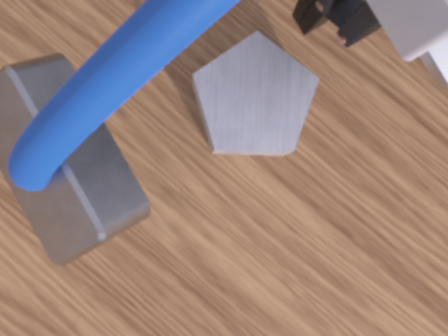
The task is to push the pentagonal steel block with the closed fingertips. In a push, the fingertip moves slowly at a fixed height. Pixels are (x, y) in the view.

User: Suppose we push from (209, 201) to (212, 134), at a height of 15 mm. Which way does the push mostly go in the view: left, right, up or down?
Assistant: up

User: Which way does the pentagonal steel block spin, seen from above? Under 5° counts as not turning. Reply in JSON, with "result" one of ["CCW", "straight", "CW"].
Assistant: {"result": "CW"}
